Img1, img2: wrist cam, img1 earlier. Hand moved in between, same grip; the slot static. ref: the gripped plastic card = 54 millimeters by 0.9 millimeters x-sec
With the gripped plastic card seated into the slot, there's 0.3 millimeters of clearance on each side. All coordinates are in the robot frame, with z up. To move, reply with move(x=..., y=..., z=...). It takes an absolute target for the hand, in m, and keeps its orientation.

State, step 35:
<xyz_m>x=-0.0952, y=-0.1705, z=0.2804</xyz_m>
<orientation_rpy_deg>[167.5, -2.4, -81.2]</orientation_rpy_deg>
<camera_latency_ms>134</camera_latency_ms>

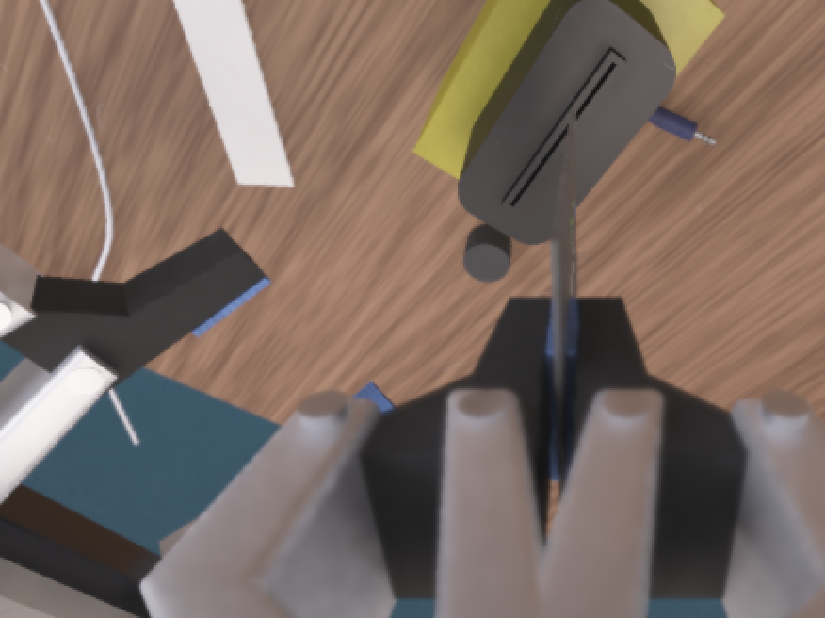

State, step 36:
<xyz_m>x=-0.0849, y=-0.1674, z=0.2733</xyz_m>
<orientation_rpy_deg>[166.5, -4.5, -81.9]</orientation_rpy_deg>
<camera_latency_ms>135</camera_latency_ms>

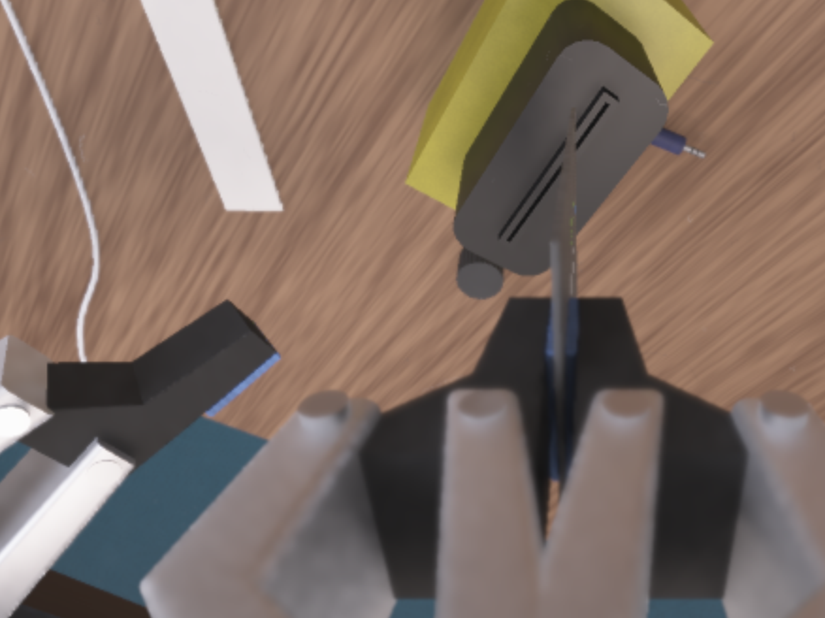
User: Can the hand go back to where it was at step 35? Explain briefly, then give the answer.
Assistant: Now at x=-0.0849, y=-0.1674, z=0.2733
Move by x=-0.0103, y=-0.0031, z=0.0071
x: -0.0849 - 0.0103 = -0.0952
y: -0.1674 - 0.0031 = -0.1705
z: 0.2733 + 0.0071 = 0.2804
So: move(x=-0.0952, y=-0.1705, z=0.2804)
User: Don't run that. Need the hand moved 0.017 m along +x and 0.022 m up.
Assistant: move(x=-0.0679, y=-0.1674, z=0.2953)
